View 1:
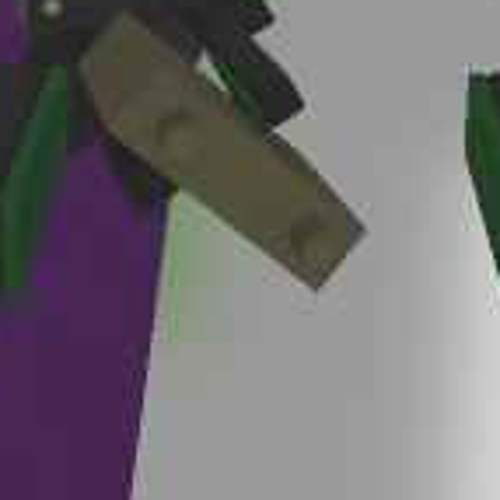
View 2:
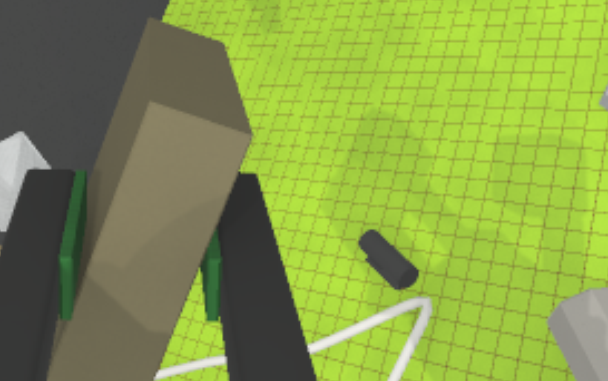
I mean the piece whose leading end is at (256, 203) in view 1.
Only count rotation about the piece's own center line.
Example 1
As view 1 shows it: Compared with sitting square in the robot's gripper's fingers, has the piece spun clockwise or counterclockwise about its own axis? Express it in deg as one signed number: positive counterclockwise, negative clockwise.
+18.5
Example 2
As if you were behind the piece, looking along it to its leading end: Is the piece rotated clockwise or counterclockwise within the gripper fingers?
Clockwise
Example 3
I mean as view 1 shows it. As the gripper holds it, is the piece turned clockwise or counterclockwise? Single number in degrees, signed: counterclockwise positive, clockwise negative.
+18.5
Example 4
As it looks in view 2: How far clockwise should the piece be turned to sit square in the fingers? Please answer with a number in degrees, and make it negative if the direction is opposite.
-18.5
